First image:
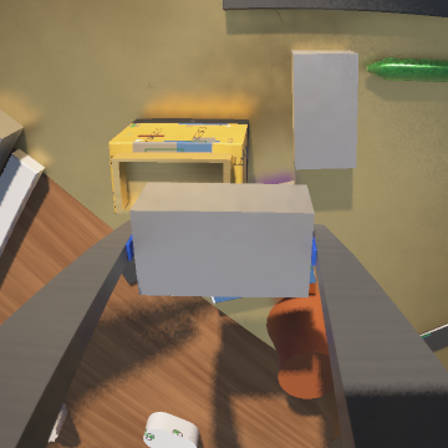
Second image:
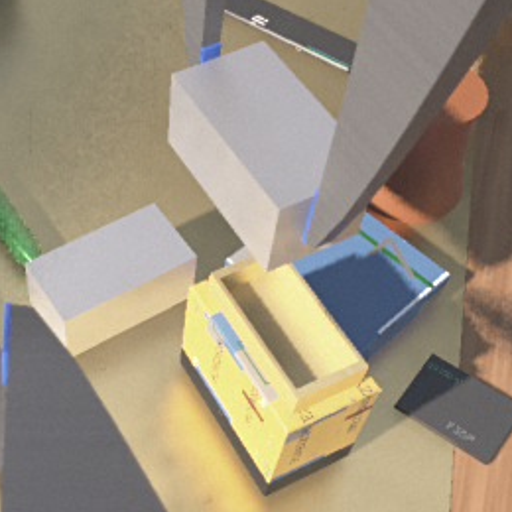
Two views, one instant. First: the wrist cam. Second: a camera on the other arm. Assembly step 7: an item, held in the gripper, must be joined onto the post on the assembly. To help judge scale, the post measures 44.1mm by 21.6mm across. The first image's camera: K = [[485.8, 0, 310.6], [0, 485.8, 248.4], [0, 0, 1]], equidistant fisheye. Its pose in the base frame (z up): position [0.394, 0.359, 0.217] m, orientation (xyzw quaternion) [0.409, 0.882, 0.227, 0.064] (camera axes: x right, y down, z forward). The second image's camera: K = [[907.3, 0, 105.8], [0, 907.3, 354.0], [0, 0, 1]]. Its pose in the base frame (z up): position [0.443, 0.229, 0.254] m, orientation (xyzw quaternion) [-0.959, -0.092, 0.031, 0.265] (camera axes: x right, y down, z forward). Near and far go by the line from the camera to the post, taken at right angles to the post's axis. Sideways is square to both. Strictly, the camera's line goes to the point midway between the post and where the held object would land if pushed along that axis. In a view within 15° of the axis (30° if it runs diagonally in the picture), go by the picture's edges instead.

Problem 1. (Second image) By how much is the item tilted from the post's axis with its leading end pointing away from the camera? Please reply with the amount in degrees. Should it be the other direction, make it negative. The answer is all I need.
-1
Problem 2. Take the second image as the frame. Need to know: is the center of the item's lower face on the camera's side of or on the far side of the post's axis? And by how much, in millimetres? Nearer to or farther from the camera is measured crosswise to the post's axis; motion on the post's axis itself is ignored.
Far side, 17.8 mm
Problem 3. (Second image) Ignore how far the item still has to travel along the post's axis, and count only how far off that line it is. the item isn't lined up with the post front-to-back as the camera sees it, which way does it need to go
forward, toward the camera
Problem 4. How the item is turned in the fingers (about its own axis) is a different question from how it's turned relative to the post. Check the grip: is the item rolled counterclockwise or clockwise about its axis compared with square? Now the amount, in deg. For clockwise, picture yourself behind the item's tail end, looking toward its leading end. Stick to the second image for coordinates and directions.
0°
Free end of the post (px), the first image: (170, 187)
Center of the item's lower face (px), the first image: (226, 222)
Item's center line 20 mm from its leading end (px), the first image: (222, 251)
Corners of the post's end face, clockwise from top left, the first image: (111, 158), (230, 159), (230, 215), (116, 213)
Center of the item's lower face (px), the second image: (259, 186)
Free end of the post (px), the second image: (287, 318)
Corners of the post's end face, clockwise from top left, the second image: (210, 273), (277, 244), (368, 366), (297, 399)
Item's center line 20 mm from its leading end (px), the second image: (269, 127)
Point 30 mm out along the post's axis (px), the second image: (307, 248)
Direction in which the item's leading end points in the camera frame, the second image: [0.02, 0.53, 0.85]
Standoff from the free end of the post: 28.0 mm
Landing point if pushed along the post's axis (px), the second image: (245, 254)
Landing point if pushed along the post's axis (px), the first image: (233, 191)
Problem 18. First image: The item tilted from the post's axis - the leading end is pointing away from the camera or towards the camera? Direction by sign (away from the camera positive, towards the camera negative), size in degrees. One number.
1
